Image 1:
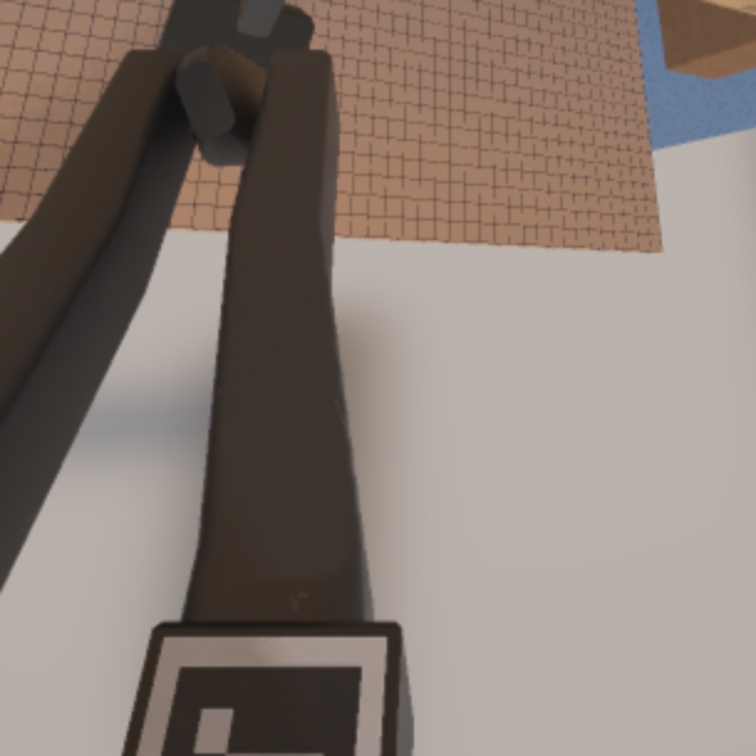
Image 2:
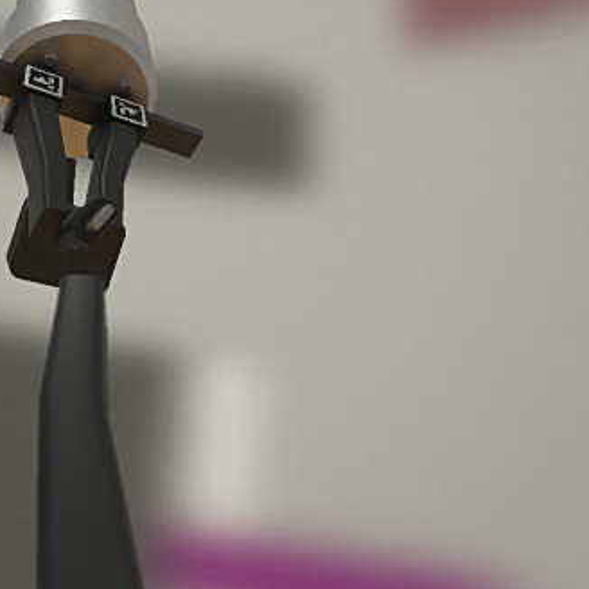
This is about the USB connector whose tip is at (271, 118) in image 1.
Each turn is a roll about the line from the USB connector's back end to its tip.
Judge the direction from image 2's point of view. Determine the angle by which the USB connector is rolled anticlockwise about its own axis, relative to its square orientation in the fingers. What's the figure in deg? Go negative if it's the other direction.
-27

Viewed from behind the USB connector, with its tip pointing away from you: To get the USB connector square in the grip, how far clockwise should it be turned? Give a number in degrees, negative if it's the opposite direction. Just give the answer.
27

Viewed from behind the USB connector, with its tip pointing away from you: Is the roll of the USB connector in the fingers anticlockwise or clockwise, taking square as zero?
Anticlockwise
